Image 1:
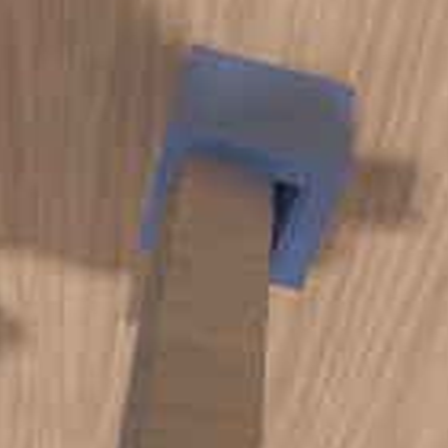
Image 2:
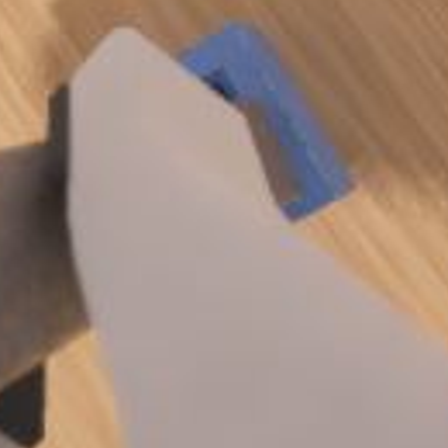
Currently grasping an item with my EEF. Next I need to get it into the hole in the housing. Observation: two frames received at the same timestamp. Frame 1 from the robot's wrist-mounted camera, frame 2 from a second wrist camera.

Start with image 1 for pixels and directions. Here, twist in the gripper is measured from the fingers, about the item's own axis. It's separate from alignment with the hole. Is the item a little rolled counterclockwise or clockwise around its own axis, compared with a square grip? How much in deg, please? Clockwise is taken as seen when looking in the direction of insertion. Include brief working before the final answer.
Across its tip, its midline runs from x=169, y=182 to x=261, y=209
Square in the fingers, that would run from x=168, y=195 to x=264, y=197
So it's rolled about 20° clockwise
Answer: clockwise, 20°

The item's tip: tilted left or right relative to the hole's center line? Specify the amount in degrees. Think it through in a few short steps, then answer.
Tip at x=215, y=196
30 mm back along its center line: x=198, y=343
If it were straight, that would be at x=183, y=343
The difference has a component of 14.7 px right
At about 7.54 px/mm, that's 14.7 / 7.54 = 1.9 mm
Its back end leans asin(1.9 / 30) = 4° that way, so its tip points left
Answer: left, 4°

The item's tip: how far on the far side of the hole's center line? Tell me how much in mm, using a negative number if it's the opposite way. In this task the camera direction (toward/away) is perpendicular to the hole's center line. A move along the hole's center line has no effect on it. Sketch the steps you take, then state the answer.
Image 1: tip at x=215, y=196, hole at x=237, y=215
Image 2: tip at x=235, y=166, hole at x=198, y=158
Let g be the gap along the axis, d the offset away from image 1's camera, and s the offset to the right in image 1
s ≈ -3.9 mm
In image 1 it looks -2.2 mm out along the axis: 0.69 g + 0.72 d + 0.01 s = -2.2
In image 2 it looks 1.9 mm across the axis (down is positive): -0.92 d + 0.4 s = 1.9
Solving: g = 0.8 mm, d = -3.8 mm
Answer: -3.8

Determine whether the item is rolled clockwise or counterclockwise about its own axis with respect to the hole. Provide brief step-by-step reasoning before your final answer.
Across its tip, its midline runs from x=169, y=182 to x=261, y=209
Matched to the hole, that would run from x=168, y=185 to x=262, y=206
So it's rolled about 5° clockwise
Answer: clockwise

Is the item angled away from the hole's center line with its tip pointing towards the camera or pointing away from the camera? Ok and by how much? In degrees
away, 1°

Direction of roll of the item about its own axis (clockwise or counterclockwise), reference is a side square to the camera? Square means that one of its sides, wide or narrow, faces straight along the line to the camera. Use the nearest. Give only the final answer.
clockwise
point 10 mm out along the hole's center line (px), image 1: x=229, y=259
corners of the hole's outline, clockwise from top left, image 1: x=198, y=166, x=299, y=192, x=274, y=260, x=179, y=235
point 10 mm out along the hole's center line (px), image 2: x=181, y=161
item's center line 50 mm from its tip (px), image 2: x=113, y=215
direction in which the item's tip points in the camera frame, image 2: [0.40, -0.02, 0.92]
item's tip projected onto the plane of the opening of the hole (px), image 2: x=236, y=165
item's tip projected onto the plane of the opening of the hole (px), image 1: x=216, y=192

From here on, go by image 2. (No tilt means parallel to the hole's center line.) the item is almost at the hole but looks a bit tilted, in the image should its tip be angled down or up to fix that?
its tip should be angled down.

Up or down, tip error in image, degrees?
Up 3°

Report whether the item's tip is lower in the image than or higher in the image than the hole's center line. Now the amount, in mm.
lower, 0.9 mm

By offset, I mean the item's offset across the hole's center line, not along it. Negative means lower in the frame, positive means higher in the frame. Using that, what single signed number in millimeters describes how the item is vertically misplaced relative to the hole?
-0.9 mm
